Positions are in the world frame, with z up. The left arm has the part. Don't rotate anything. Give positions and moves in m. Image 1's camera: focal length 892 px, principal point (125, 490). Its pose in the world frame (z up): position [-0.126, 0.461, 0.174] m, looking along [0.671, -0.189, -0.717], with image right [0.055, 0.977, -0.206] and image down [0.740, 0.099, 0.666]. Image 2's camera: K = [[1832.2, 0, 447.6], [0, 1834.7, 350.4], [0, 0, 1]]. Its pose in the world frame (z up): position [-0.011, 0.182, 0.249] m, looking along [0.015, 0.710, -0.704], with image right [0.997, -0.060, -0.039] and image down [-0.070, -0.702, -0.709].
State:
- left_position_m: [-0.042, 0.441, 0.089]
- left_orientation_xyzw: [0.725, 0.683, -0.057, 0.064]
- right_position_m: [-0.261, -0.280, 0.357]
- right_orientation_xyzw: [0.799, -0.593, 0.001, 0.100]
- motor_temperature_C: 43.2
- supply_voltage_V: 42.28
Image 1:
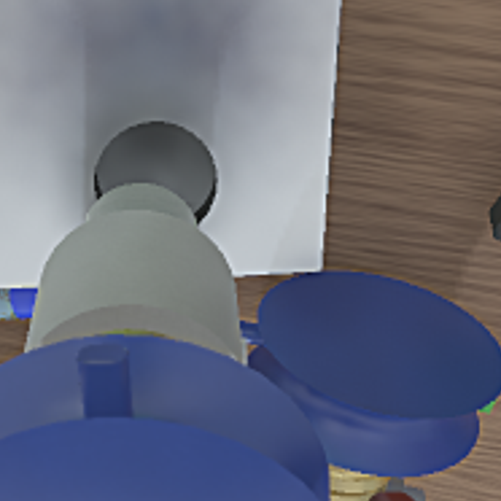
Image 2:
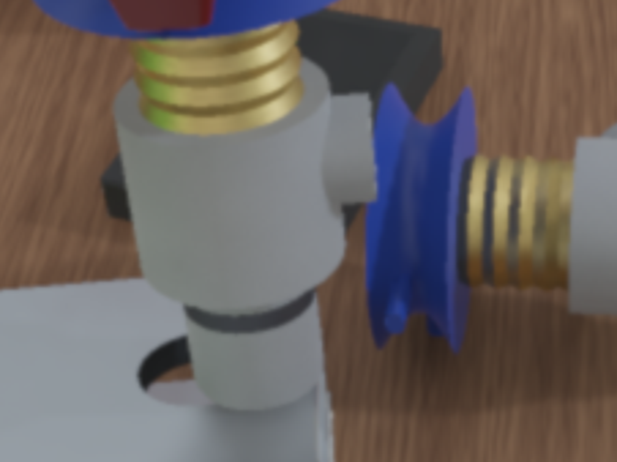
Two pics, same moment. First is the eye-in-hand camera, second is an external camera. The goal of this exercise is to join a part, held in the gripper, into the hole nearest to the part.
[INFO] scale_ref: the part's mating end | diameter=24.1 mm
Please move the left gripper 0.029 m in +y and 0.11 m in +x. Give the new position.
[0.068, 0.470, 0.089]
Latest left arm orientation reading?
[0.725, 0.683, -0.057, 0.064]
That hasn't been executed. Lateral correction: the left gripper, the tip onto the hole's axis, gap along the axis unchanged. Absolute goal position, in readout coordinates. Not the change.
[-0.053, 0.444, 0.088]
